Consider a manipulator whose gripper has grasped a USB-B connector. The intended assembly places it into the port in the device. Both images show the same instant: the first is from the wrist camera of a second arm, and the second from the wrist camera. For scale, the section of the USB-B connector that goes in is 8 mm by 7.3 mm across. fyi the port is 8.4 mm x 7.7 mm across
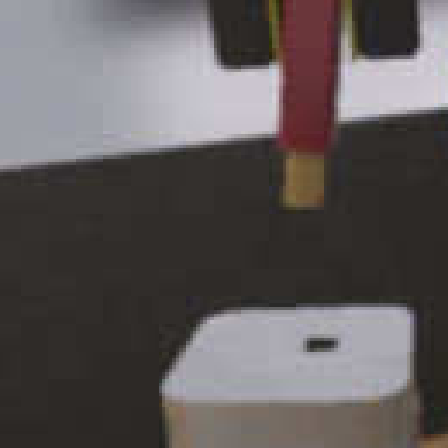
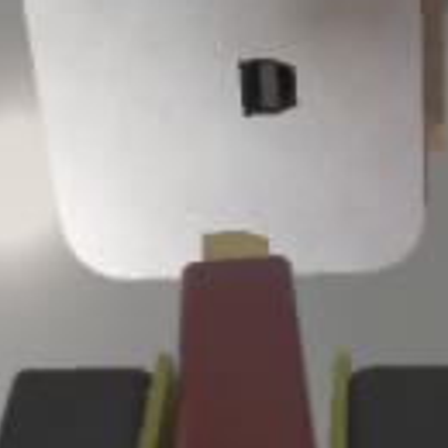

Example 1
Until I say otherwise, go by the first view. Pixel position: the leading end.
[303, 202]

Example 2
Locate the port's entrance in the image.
[321, 344]

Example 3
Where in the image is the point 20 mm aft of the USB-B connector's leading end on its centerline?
[309, 110]

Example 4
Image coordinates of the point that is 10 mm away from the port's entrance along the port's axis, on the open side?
[318, 305]

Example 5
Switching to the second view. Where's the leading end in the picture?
[237, 261]

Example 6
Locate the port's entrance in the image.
[268, 87]

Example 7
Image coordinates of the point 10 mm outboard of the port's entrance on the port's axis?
[259, 113]

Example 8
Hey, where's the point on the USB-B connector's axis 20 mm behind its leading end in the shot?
[242, 355]

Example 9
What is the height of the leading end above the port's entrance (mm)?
37

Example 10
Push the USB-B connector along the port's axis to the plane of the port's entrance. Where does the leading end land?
[272, 137]

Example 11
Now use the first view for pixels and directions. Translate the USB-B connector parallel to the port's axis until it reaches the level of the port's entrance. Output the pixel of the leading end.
[317, 357]

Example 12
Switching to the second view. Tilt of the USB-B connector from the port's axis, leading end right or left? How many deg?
8° left

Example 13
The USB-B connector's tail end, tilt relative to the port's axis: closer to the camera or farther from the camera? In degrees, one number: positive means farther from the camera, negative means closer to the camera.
-3

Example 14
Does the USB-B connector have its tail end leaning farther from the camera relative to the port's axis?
No

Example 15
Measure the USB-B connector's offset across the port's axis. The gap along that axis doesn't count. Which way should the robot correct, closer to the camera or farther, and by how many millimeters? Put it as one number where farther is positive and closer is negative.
-7 mm

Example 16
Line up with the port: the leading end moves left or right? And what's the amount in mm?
3 mm left

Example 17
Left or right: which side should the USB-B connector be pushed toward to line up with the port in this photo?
left

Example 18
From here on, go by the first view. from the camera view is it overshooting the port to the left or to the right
to the left

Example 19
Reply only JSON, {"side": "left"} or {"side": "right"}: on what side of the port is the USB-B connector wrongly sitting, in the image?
{"side": "left"}
